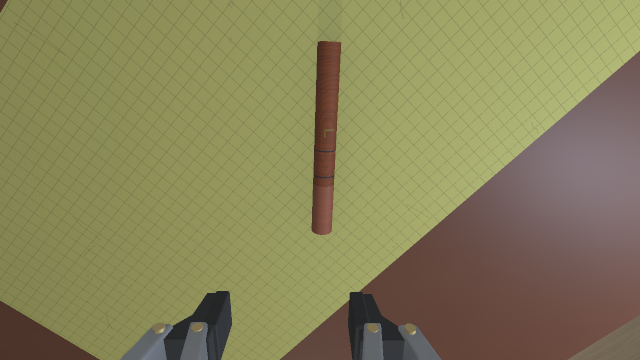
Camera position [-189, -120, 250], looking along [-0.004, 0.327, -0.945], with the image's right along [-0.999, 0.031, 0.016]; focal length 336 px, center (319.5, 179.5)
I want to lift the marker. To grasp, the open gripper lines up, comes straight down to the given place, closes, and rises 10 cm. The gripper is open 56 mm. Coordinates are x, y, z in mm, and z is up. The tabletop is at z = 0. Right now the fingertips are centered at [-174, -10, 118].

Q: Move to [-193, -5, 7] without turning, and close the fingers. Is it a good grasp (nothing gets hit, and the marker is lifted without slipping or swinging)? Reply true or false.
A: true

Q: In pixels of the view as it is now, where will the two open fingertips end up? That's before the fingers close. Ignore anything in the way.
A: [288, 215] and [359, 216]

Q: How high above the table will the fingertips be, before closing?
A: 7 mm

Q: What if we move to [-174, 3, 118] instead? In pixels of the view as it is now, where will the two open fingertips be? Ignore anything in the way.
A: [234, 330] and [348, 330]

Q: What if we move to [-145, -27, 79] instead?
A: [194, 238] and [292, 239]

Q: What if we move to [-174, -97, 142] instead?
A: [183, 139] and [354, 142]

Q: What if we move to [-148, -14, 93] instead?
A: [194, 272] and [297, 272]
